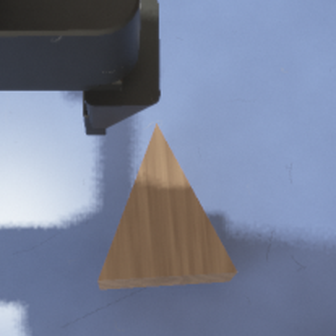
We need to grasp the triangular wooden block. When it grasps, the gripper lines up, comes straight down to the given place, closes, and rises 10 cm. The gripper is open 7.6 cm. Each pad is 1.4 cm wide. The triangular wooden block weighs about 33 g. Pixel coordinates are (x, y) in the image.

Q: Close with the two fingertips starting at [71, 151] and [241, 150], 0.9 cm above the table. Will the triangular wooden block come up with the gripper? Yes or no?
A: Yes
